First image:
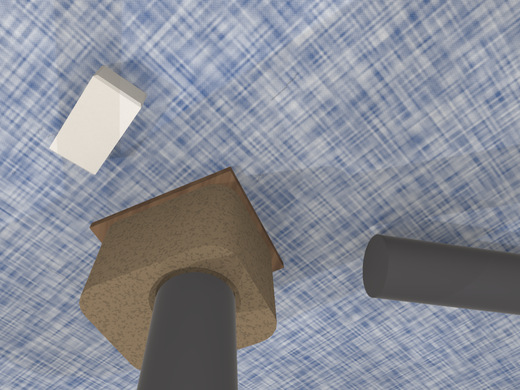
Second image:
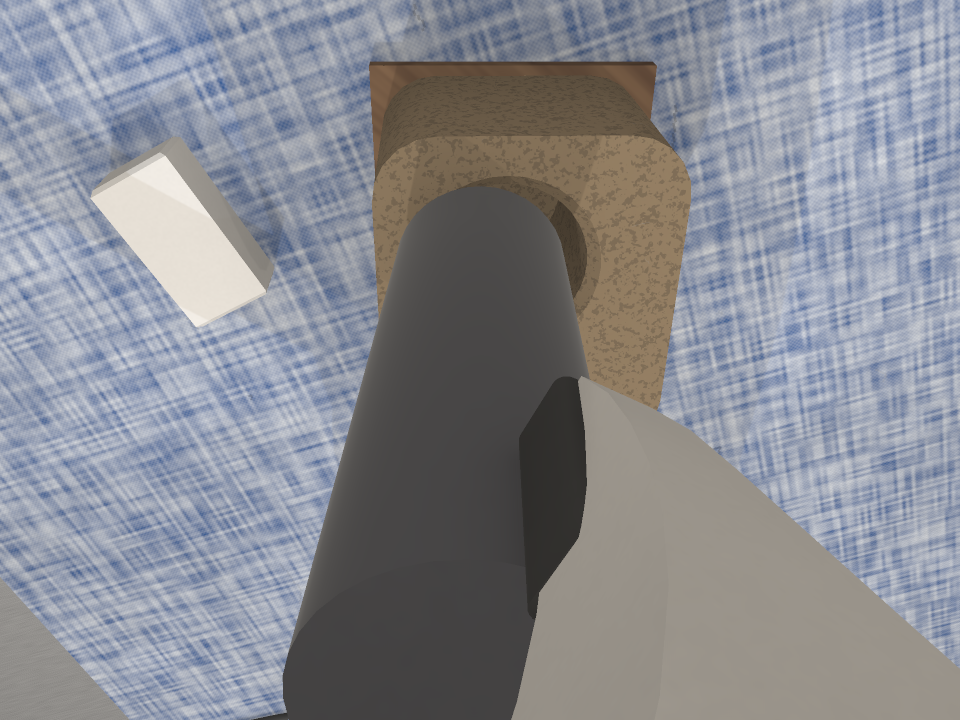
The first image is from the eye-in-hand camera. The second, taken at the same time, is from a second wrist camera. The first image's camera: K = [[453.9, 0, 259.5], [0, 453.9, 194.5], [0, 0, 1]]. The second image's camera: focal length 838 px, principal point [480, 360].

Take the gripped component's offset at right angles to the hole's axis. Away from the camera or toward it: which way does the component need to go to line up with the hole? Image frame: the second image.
away

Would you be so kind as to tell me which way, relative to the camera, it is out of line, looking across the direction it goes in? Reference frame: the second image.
Toward the camera

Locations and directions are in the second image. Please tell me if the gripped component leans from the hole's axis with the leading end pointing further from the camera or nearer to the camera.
further

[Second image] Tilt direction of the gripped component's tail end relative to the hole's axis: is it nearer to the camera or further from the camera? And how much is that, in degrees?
4° nearer

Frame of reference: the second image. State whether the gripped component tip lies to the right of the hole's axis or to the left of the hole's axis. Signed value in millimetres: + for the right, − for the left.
-4.0

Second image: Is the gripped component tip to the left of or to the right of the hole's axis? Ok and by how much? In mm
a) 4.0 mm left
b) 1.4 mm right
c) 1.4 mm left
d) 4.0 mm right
a

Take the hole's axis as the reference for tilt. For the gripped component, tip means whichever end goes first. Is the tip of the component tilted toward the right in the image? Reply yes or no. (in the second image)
yes

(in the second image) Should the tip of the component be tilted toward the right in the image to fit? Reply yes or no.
no
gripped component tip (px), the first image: [195, 304]
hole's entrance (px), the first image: [195, 301]
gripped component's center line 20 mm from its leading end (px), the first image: [191, 350]
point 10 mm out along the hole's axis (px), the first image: [192, 324]
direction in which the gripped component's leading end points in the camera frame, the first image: [-0.07, -0.46, 0.88]
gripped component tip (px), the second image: [480, 268]
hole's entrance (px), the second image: [505, 268]
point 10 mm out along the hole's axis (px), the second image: [510, 296]
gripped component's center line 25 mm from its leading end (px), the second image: [478, 340]
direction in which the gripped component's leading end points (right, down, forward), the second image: [0.01, -0.47, 0.88]
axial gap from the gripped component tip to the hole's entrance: 6.5 mm
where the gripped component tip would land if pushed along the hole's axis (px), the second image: [478, 251]
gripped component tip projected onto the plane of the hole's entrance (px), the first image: [197, 290]

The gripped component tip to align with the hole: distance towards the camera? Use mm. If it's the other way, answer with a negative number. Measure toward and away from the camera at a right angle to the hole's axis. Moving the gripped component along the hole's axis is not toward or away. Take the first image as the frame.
-5.6

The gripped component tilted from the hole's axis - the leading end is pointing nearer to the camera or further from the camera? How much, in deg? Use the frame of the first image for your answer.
5° further
